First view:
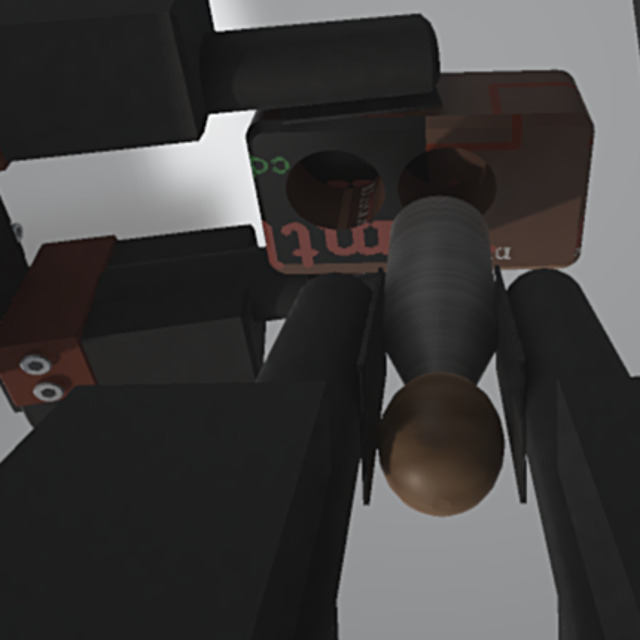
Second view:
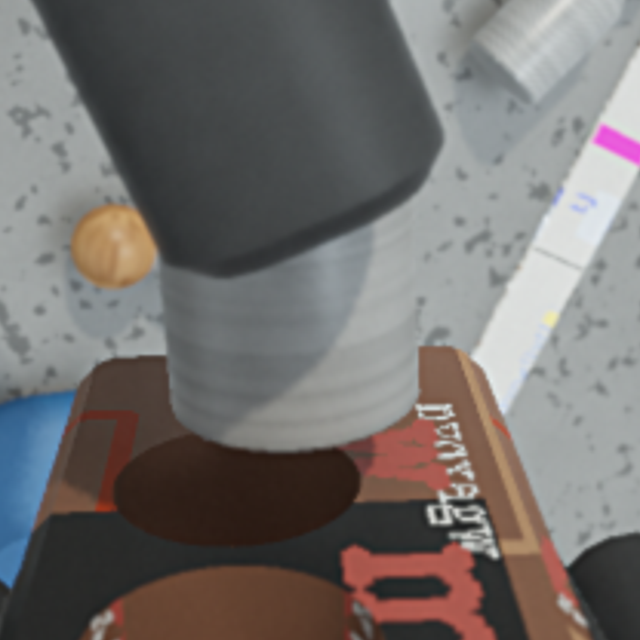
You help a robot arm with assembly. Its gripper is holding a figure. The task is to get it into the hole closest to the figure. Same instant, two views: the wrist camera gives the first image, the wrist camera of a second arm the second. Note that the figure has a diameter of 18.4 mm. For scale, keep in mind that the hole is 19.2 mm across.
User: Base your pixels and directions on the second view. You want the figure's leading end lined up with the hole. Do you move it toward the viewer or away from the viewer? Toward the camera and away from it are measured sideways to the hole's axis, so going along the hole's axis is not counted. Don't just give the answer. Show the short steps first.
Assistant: The second view: leading end at [295, 397], hole at [237, 482]
The first view: leading end at [439, 234], hole at [447, 189]
Let g be the gap along the axis, d the offset away from the second view's camera, and s the offset to the right in the second view
s ≈ 4.7 mm
In the second view it looks 5.9 mm out along the axis: 0.88 g + 0.47 d - 0.01 s = 5.9
In the first view it looks -1.8 mm across the axis (right is positive): 1.0 d - 0.01 s = -1.8
Solving: g = 7.7 mm, d = -1.8 mm
Answer: Away

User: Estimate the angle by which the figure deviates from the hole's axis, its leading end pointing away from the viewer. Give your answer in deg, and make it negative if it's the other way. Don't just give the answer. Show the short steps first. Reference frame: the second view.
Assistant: If it were straight, the figure would be seen about 65° from end-on
It's seen about 65° from end-on
Its back end leans 65 - 65 = 0°
Answer: 0

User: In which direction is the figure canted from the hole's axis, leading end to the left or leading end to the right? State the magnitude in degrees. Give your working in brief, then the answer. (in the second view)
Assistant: Leading end at [295, 397]
10 mm back along its center line: [287, 271]
If it were straight, that would be at [291, 270]
The difference has a component of 4.6 px to the left
At about 13.9 px/mm, that's 4.6 / 13.9 = 0.3 mm
Its back end leans asin(0.3 / 10) = 2° that way, so its leading end points to the right
Answer: Right, 2°

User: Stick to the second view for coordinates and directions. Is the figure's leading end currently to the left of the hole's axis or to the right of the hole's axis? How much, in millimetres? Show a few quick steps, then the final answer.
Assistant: Leading end at [295, 397], hole at [237, 482]
Gap along the axis ≈ 7.7 mm
Pushed straight in, it lands at [298, 490]
Its miss has a component of 61.1 px to the right
Scale that way ≈ 13.08 px/mm
Offset = 61.1 / 13.08 = 4.7 mm
Answer: Right, 4.7 mm

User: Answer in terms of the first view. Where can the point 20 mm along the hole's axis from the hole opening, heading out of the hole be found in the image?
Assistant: [450, 262]

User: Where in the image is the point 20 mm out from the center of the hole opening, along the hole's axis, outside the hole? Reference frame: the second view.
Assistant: [225, 236]

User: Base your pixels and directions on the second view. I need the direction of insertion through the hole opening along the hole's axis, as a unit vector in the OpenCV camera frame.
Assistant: [0.03, 0.95, 0.30]

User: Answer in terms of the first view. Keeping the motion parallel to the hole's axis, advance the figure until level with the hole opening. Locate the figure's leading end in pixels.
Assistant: [438, 208]
